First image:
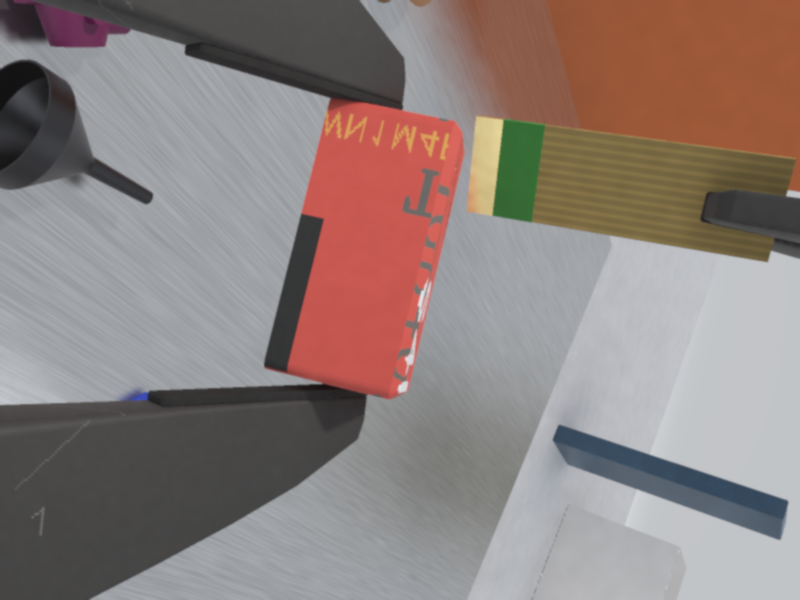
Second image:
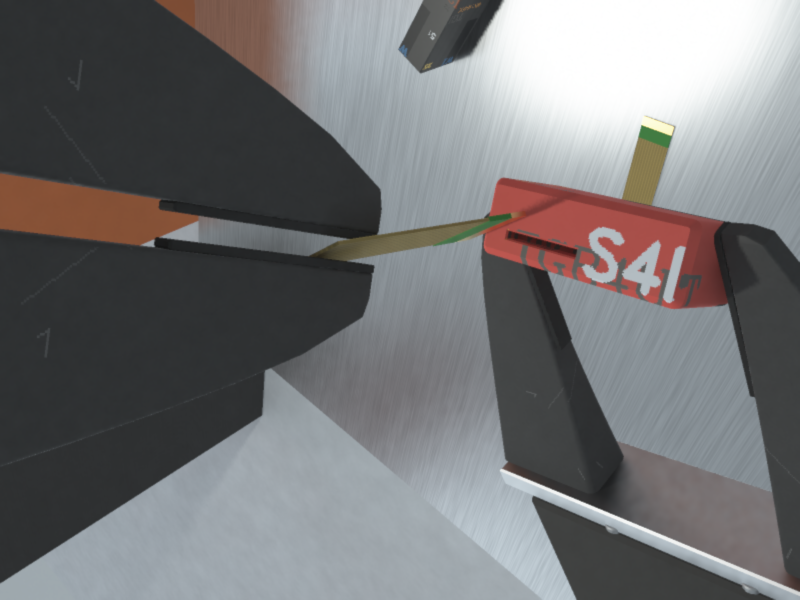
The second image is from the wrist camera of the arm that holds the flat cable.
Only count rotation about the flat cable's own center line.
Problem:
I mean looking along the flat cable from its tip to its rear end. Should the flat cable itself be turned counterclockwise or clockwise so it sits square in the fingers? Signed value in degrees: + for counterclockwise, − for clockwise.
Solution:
21.8
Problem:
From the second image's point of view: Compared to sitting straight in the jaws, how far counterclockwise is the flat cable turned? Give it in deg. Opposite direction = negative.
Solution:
21.8
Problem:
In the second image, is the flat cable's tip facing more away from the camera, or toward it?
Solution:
Away
